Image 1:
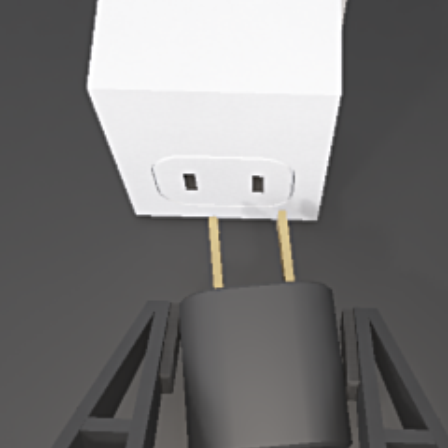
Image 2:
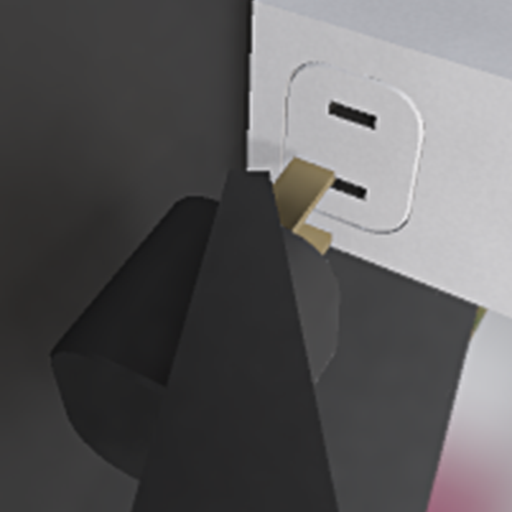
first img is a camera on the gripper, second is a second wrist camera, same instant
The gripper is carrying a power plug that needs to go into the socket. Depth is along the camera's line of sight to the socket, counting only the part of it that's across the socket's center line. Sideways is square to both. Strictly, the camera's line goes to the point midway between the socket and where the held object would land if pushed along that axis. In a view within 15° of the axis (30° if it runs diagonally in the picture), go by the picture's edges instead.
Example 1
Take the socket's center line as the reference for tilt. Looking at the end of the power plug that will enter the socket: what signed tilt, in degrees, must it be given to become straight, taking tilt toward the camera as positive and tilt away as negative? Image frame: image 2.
-7°
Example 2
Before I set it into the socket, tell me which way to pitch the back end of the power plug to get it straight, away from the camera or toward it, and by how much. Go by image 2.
Toward the camera by 7°
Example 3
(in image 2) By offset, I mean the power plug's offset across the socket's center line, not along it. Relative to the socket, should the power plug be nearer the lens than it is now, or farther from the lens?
Nearer
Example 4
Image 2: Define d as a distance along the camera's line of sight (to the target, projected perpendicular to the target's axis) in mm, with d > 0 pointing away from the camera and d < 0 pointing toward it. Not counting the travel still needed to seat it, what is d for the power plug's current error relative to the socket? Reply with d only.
4.8
